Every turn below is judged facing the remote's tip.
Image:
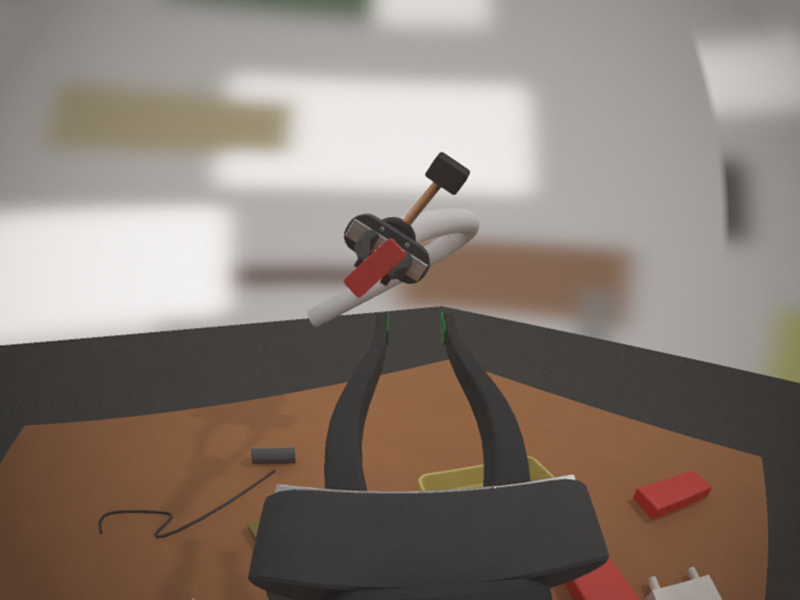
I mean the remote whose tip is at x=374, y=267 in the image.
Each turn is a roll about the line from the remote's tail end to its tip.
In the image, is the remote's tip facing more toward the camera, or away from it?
Toward

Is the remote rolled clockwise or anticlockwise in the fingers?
Clockwise

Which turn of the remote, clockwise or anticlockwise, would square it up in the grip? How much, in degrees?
Anticlockwise, 15.4 degrees
